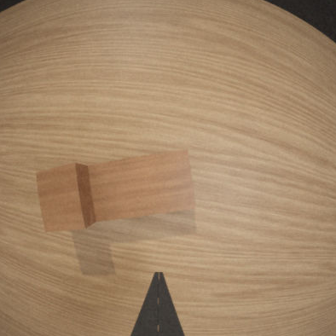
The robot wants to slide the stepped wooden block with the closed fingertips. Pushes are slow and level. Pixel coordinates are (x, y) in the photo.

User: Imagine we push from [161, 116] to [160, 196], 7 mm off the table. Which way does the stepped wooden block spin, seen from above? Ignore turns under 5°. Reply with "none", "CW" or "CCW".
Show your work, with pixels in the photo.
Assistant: In the photo, it goes mostly down.
The center of mass is at [105, 191].
The push's line passes right of the center of mass.
Pushing down, right of the center of mass, turns it clockwise.
Answer: CW
